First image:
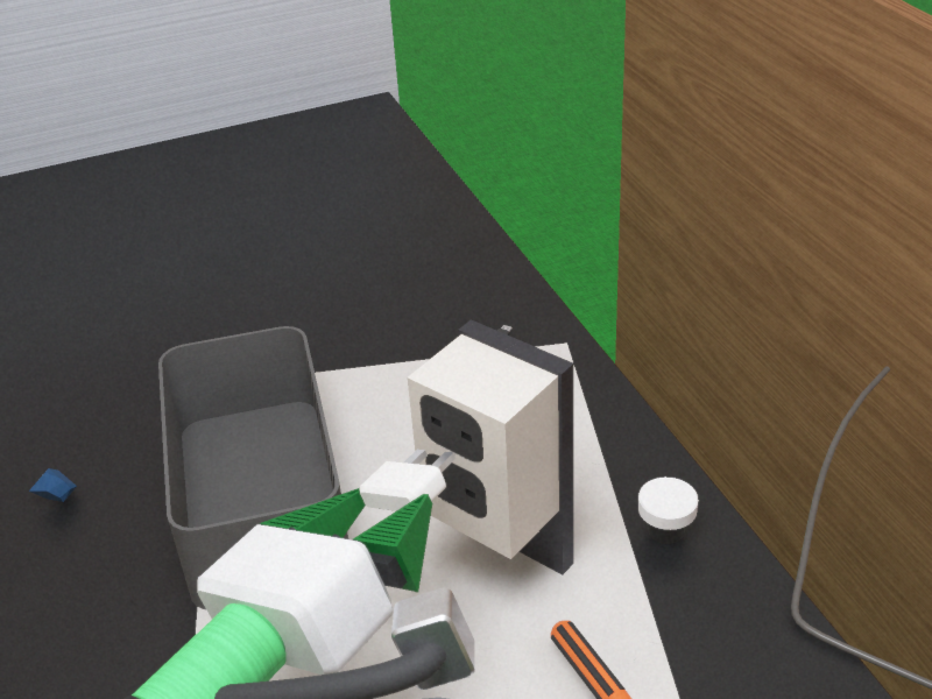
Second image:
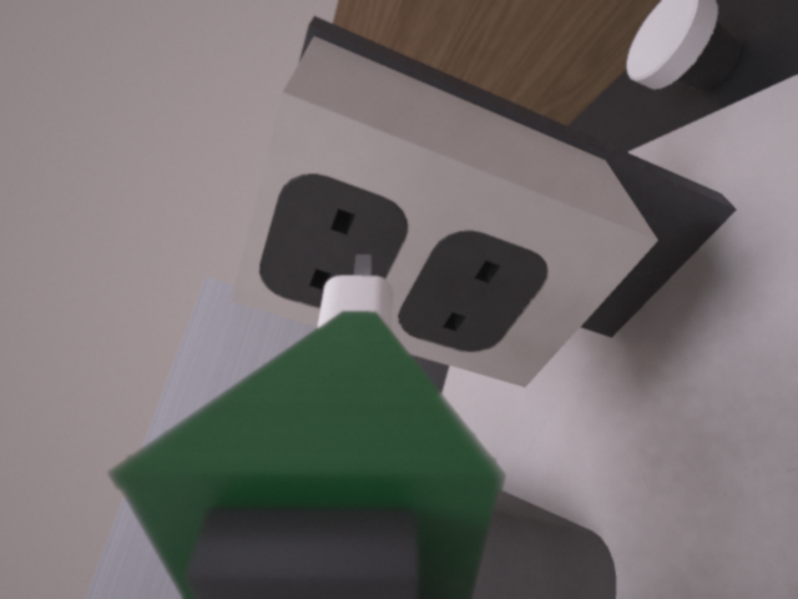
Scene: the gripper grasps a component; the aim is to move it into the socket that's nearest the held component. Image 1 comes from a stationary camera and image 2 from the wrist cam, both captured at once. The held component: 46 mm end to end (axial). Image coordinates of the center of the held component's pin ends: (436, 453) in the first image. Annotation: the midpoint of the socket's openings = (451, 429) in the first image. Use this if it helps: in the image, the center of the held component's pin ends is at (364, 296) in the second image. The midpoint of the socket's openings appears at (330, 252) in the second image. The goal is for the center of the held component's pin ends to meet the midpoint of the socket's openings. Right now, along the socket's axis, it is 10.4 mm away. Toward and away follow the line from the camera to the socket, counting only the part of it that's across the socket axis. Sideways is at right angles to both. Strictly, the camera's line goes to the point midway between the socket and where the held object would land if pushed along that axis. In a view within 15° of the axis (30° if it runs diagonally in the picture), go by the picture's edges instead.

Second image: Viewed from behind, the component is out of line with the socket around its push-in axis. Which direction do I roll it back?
Clockwise
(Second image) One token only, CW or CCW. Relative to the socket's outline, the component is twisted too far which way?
CCW
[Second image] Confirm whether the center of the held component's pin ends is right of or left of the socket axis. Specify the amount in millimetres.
right, 11 mm
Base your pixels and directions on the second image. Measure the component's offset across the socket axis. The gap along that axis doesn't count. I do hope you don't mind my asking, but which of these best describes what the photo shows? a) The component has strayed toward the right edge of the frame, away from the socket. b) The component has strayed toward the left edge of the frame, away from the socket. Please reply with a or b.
a
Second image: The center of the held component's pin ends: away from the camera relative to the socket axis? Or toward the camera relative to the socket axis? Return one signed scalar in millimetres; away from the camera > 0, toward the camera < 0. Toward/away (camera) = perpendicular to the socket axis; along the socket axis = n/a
5
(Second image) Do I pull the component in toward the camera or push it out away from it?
Pull it in toward the camera, 5 mm.
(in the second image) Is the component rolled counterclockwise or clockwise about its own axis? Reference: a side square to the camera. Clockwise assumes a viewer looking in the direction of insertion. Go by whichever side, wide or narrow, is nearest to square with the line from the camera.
counterclockwise
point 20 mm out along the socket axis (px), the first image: (428, 448)
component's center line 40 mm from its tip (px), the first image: (393, 495)
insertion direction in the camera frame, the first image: [0.62, -0.50, 0.60]
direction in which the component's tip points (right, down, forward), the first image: [0.57, -0.52, 0.63]
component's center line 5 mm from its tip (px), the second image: (364, 307)
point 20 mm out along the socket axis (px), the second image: (321, 297)
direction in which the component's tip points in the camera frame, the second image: [0.00, -0.61, 0.79]
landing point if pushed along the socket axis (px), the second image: (367, 273)
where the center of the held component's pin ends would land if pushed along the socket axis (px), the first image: (448, 443)
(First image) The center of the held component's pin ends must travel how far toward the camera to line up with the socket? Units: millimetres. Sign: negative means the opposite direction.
12
